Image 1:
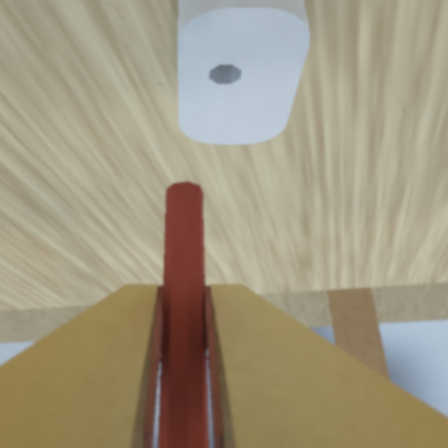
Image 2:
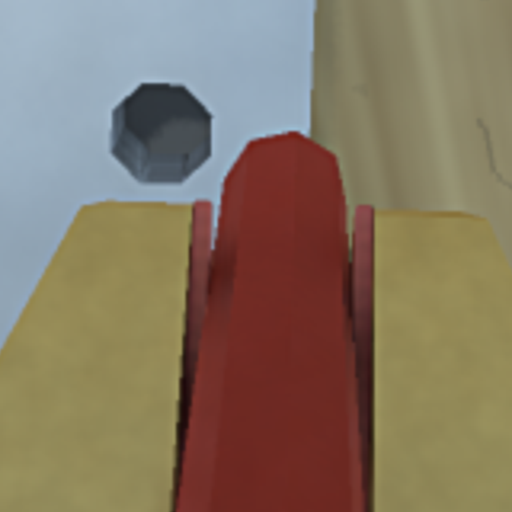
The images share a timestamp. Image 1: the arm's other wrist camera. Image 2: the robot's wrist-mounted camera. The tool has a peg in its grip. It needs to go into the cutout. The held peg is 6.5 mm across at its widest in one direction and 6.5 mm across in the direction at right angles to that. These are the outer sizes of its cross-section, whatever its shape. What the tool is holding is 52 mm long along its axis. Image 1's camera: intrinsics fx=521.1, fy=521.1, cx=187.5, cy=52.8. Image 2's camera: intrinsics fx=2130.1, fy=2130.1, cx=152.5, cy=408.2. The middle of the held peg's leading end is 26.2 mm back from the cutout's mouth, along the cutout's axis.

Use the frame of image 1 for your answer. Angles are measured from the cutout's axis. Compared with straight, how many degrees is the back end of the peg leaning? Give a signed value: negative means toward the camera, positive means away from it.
-5°

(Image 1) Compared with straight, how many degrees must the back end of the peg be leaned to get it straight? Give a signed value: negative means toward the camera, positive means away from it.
+5°

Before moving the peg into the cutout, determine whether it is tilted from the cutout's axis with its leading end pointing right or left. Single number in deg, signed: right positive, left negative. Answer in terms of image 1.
0

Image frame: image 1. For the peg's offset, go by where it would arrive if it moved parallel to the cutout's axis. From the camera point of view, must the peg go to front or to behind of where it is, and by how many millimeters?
To front, 1 mm

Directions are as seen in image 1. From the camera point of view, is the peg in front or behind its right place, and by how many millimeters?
Behind, 1 mm
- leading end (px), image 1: (184, 190)
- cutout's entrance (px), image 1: (225, 74)
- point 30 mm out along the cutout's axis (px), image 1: (232, 207)
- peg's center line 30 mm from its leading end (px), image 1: (183, 376)
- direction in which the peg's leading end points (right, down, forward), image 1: [0.00, -0.71, 0.70]
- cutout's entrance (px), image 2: (161, 134)
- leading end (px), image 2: (284, 190)
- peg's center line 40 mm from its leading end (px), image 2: (273, 467)
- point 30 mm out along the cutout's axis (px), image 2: (127, 222)
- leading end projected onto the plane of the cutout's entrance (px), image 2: (287, 118)
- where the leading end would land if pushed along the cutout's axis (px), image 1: (185, 78)

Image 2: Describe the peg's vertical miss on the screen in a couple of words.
Too far up

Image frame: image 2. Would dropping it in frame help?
Yes
